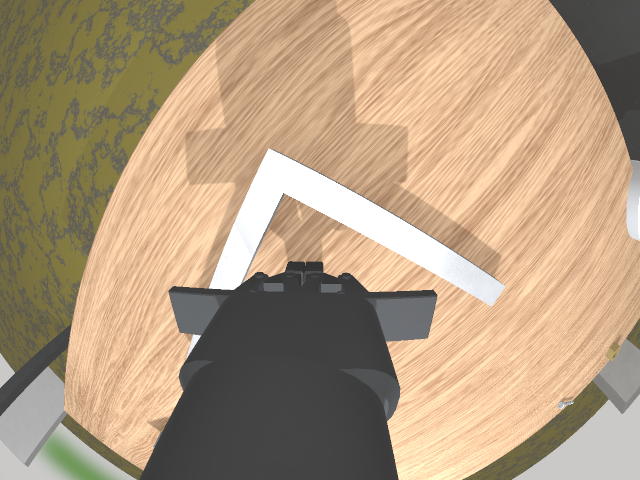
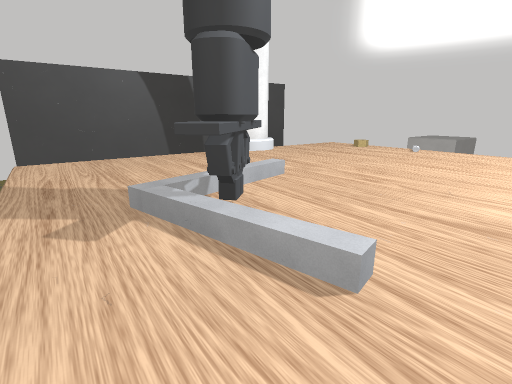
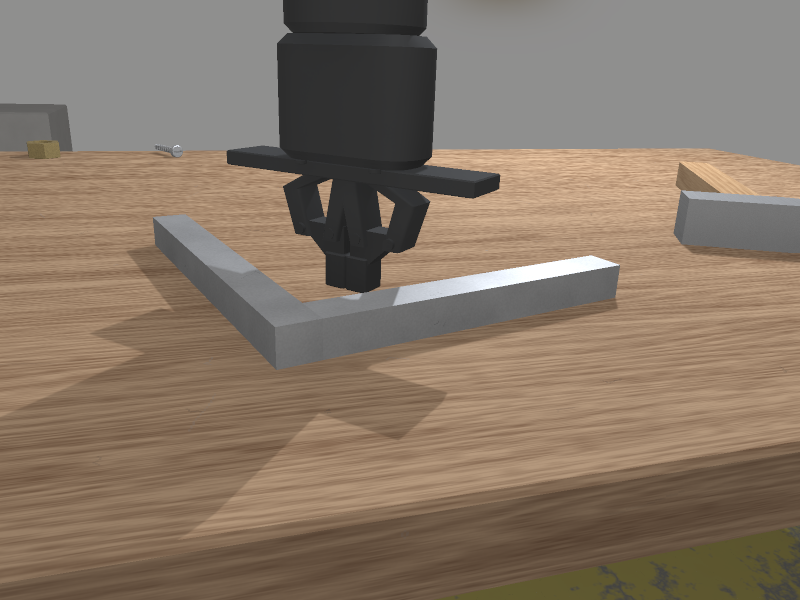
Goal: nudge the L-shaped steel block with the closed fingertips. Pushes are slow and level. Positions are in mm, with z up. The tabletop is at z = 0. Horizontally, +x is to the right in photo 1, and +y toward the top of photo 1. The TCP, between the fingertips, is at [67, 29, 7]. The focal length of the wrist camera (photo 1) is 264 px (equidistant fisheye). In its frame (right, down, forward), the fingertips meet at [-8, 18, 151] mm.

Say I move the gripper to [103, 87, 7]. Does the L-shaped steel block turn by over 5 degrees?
No.

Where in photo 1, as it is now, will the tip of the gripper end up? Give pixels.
[372, 168]

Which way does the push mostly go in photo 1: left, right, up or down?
up
